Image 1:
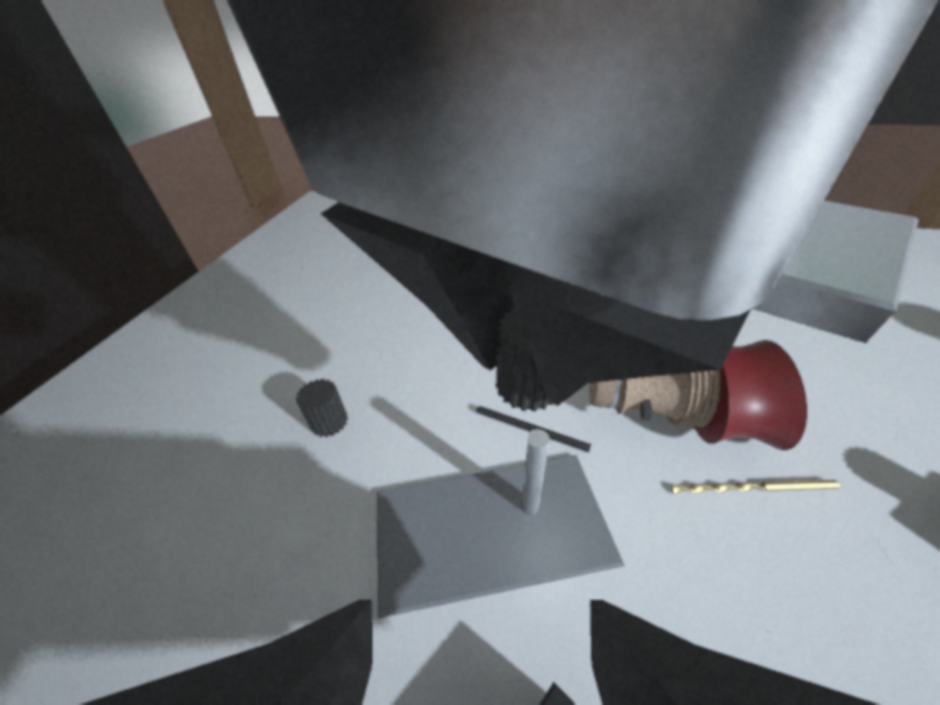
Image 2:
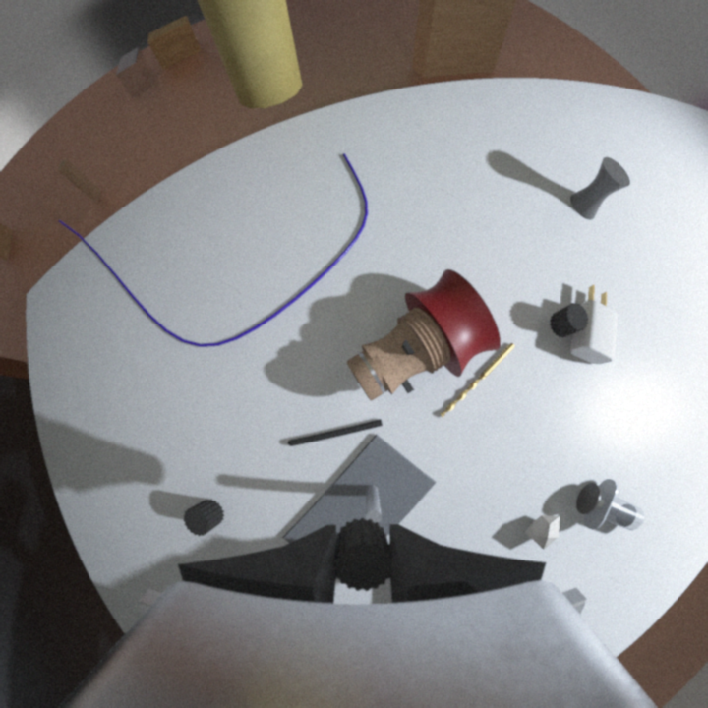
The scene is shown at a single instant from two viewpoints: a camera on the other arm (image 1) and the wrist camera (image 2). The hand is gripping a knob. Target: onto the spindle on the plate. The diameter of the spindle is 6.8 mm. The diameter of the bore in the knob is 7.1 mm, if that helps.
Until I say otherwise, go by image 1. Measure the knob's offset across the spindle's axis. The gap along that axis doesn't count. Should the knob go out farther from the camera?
No
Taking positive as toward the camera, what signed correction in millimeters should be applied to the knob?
+1 mm
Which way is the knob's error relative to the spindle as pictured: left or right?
Left
